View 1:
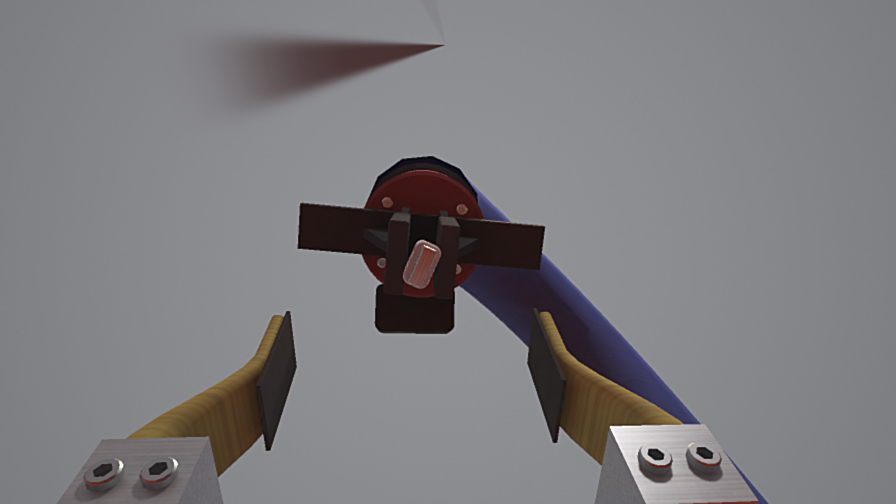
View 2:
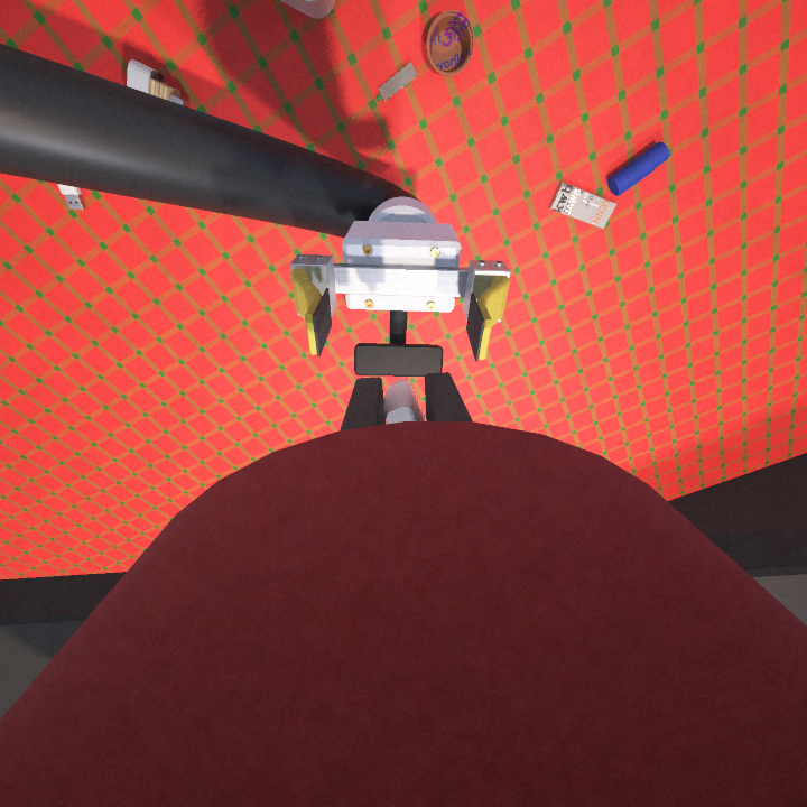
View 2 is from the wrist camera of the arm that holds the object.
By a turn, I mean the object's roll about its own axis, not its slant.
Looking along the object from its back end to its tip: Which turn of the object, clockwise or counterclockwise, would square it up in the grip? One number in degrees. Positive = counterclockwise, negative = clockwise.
-19
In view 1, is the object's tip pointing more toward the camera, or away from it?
toward
